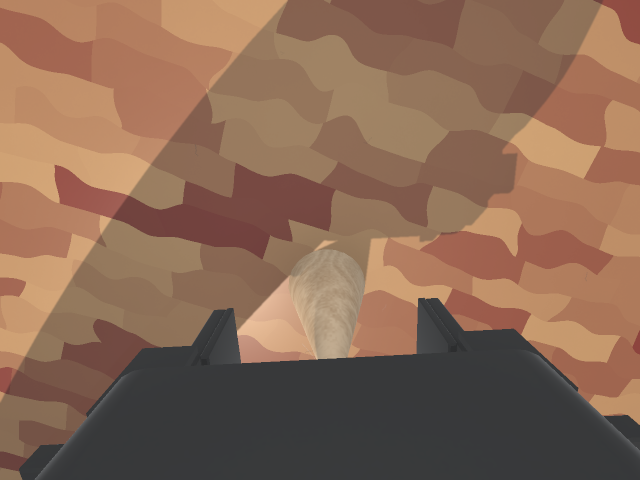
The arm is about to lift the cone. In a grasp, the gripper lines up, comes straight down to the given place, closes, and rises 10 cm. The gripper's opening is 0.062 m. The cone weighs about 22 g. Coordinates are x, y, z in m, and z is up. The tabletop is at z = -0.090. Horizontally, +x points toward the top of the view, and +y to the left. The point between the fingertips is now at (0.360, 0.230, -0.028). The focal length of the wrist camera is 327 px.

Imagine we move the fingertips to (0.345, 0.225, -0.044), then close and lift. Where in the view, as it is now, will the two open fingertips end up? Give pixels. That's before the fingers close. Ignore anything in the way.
(262, 347) and (414, 339)

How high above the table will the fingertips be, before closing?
0.046 m

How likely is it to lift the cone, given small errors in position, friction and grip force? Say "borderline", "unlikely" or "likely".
likely

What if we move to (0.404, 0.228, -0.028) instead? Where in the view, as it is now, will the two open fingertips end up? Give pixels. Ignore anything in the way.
(235, 212) and (435, 201)

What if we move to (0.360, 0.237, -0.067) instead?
(242, 290) and (376, 283)

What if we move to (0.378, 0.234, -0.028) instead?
(221, 288) and (408, 278)

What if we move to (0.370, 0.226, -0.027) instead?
(247, 312) and (431, 302)

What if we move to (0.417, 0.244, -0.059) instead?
(210, 165) and (369, 156)
